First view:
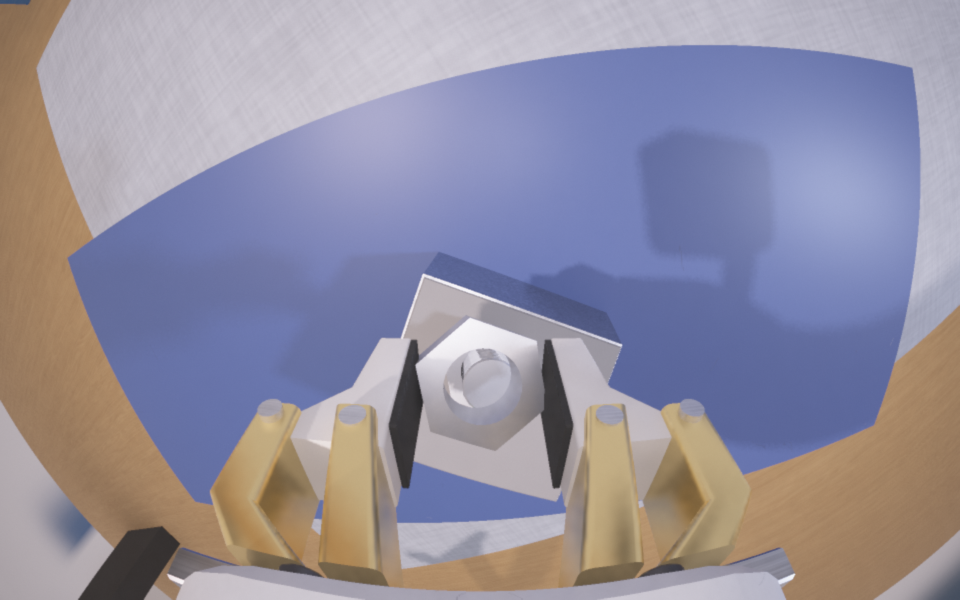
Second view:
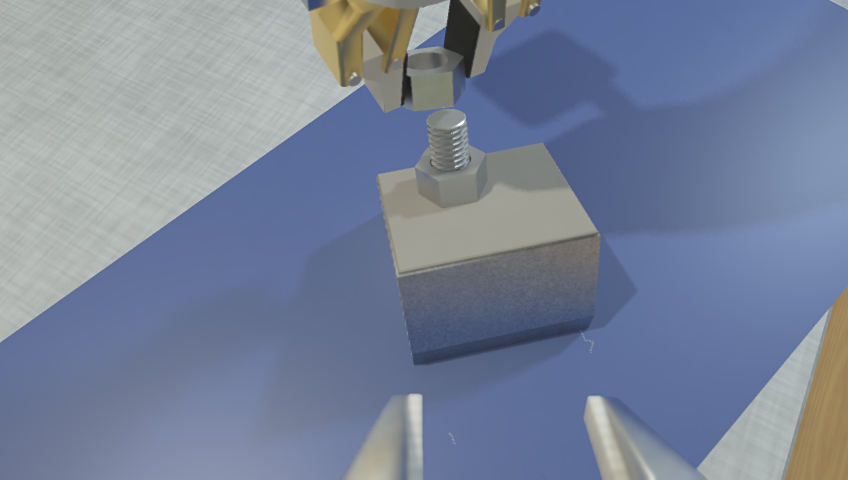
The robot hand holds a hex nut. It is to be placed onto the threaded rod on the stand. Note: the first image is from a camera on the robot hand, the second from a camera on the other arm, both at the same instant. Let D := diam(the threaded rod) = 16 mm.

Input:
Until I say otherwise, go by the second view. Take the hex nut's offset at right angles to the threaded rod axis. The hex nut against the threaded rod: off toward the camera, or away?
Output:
away
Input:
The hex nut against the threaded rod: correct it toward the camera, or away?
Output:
toward the camera
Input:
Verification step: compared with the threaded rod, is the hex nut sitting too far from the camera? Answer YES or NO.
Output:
YES
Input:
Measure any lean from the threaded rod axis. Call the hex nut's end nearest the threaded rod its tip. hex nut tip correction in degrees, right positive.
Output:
3
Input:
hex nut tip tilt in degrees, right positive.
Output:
-3
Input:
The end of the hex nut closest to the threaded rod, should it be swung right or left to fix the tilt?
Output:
It should be swung right.
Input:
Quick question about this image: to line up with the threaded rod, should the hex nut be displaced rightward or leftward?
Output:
It should be displaced rightward.
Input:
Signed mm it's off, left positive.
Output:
6.0 mm
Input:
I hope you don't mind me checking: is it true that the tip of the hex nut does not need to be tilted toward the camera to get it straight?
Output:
Yes
